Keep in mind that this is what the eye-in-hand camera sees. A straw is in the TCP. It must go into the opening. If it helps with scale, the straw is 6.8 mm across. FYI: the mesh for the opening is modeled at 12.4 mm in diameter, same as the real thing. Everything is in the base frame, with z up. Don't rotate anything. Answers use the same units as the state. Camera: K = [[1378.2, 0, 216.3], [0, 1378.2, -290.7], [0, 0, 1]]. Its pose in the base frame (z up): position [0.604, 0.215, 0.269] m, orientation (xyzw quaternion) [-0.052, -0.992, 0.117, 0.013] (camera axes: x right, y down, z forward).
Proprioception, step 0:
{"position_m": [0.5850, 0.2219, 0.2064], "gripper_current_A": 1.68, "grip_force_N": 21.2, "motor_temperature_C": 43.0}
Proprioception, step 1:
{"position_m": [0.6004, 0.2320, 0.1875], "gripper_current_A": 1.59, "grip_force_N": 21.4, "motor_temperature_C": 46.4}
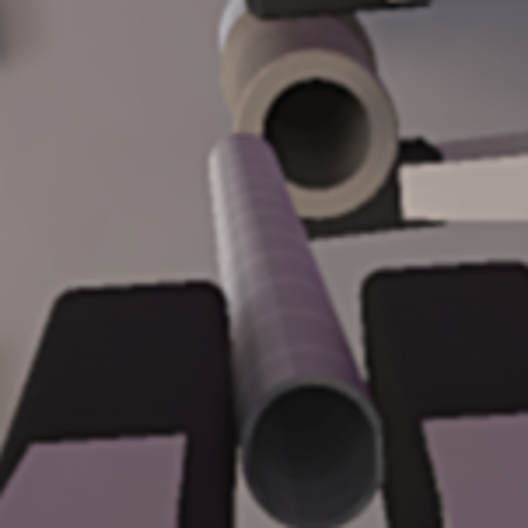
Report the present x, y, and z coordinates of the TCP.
[0.6004, 0.2320, 0.1875]
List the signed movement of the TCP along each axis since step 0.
[0.0154, 0.0101, -0.0189]
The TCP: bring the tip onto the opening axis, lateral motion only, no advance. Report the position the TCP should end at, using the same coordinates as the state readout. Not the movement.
[0.5920, 0.2322, 0.1878]
